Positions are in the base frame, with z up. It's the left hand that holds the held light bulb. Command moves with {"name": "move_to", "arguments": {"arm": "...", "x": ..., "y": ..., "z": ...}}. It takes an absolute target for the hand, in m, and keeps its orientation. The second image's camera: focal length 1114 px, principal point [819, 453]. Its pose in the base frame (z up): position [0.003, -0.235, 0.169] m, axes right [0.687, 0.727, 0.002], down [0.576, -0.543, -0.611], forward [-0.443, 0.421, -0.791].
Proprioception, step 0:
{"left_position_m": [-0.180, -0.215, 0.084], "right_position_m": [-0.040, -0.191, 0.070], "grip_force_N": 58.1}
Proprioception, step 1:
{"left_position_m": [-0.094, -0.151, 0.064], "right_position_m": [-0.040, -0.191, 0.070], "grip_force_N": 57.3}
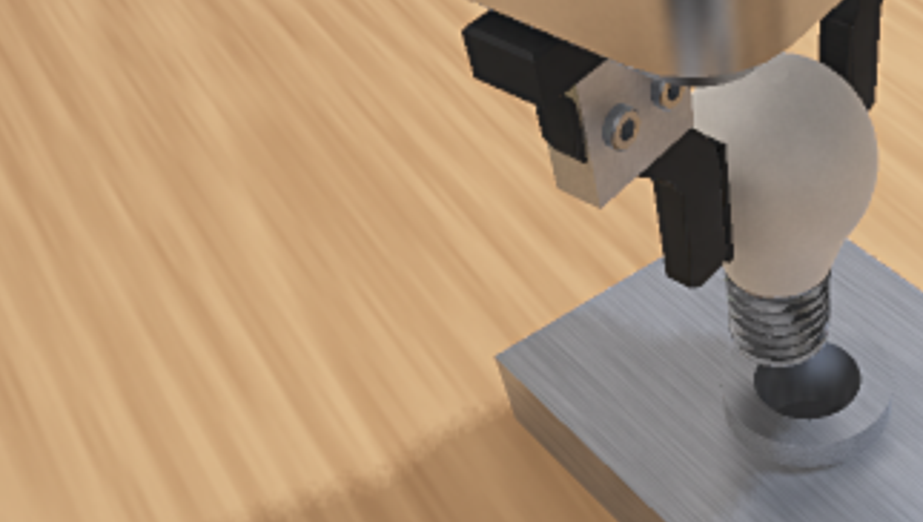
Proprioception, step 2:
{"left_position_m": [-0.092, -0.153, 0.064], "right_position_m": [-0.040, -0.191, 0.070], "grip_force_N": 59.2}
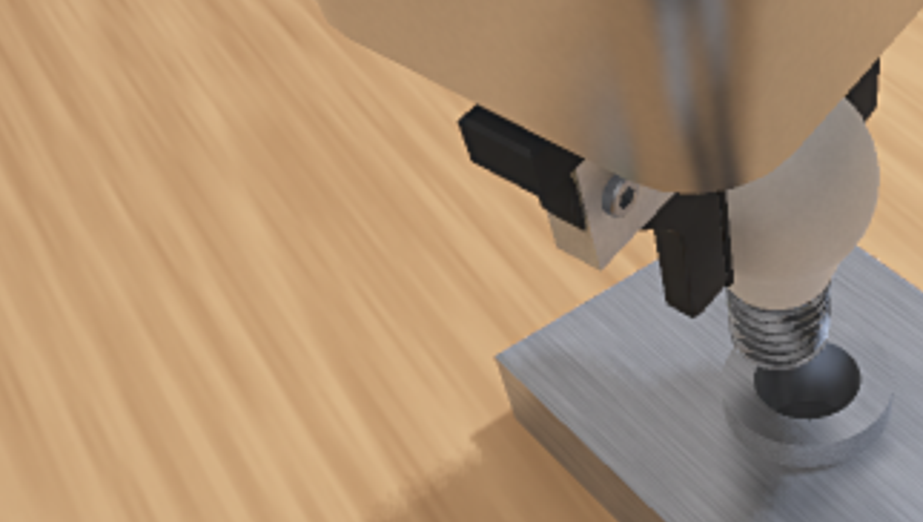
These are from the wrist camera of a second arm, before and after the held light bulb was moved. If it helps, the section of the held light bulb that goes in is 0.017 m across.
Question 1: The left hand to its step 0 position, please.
{"name": "move_to", "arguments": {"arm": "left", "x": -0.180, "y": -0.215, "z": 0.084}}
